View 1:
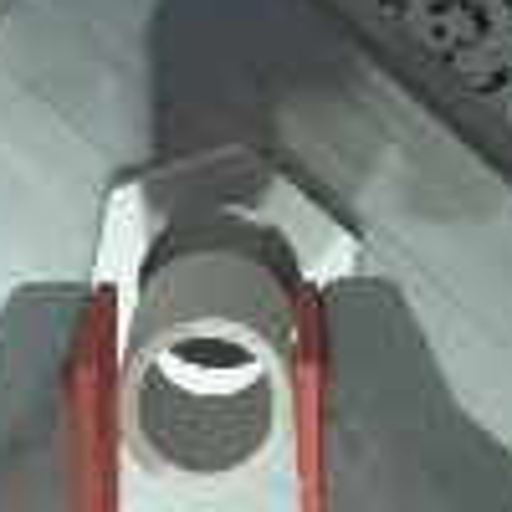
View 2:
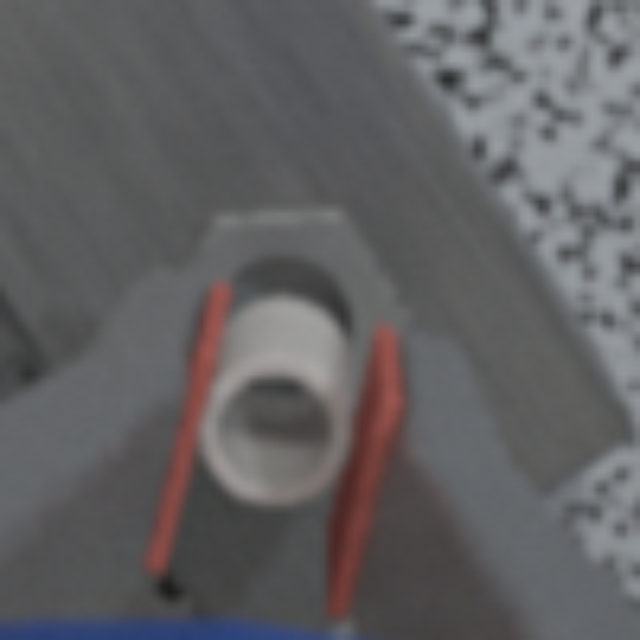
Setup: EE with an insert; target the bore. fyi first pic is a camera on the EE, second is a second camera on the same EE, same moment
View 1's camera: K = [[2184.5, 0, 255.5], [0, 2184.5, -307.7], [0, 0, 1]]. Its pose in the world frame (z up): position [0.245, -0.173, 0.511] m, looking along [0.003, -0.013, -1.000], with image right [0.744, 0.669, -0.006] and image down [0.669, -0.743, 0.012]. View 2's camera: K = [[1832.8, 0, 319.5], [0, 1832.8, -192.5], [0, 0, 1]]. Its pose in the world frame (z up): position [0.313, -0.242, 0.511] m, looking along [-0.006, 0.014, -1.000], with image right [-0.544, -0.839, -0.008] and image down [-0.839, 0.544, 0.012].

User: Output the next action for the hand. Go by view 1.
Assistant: It's lined up and straight, so guide it straight in.
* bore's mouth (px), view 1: (219, 287)
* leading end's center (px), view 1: (212, 332)
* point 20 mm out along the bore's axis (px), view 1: (212, 371)
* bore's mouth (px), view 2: (282, 324)
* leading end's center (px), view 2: (280, 367)
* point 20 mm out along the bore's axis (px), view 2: (275, 397)
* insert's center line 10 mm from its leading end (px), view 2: (277, 407)
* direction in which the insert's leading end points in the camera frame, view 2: [0.01, -0.01, 1.00]
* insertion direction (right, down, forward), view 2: [0.01, -0.01, 1.00]
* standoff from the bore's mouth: 12 mm
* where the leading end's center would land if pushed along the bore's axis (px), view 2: (284, 326)
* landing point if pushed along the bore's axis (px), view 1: (216, 285)
